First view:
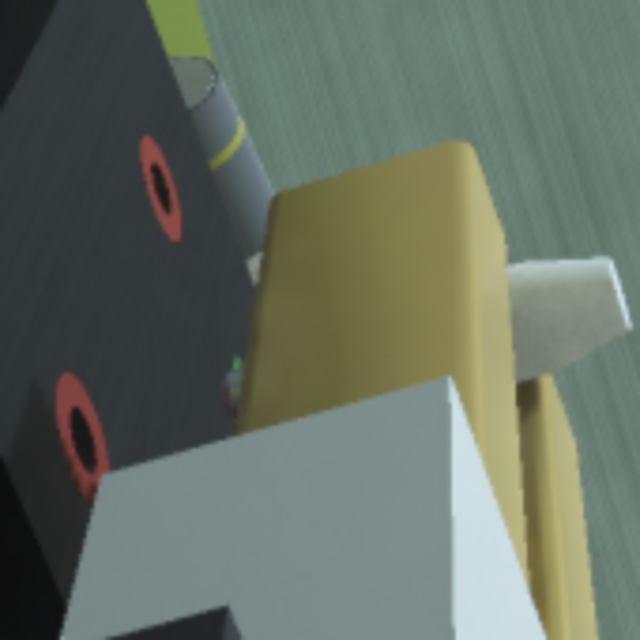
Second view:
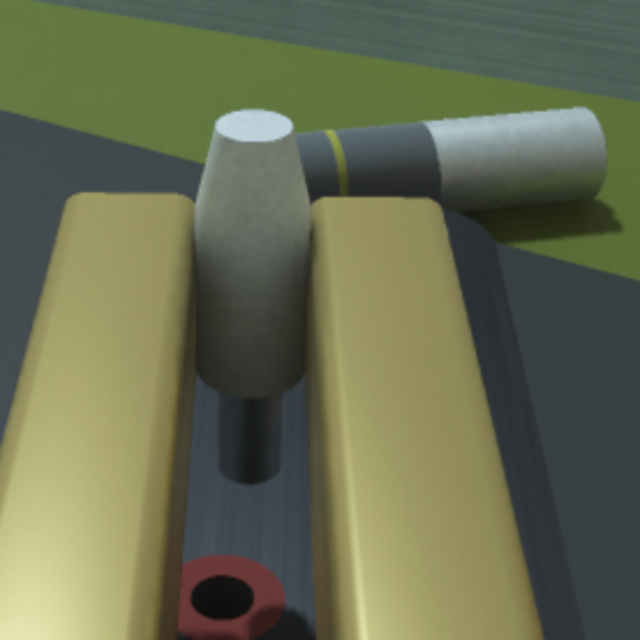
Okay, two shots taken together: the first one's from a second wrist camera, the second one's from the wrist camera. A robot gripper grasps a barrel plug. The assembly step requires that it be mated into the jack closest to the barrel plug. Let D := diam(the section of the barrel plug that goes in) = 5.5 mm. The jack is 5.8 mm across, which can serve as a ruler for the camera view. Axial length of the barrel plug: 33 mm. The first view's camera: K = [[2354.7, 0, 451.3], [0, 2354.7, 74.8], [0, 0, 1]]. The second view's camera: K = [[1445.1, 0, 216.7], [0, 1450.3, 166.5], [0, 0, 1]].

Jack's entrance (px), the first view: [83, 440]
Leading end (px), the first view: [230, 405]
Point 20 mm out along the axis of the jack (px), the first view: [317, 373]
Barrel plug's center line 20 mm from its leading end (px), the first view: [463, 338]
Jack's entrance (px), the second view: [222, 597]
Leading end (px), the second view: [249, 471]
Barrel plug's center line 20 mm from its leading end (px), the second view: [252, 273]
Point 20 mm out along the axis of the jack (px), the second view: [223, 412]
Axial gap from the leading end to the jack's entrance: 0.012 m
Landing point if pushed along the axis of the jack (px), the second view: [247, 574]
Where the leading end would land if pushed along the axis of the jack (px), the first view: [97, 444]
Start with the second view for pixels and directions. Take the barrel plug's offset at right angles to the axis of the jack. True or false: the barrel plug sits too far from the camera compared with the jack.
True
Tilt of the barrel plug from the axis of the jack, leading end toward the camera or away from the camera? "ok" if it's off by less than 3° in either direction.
ok
